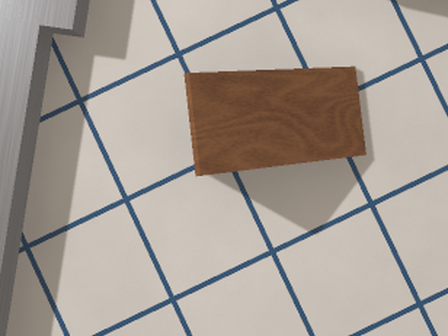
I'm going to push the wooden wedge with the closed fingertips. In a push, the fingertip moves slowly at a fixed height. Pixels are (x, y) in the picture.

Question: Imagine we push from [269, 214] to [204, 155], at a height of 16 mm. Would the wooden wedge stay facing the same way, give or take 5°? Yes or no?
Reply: No
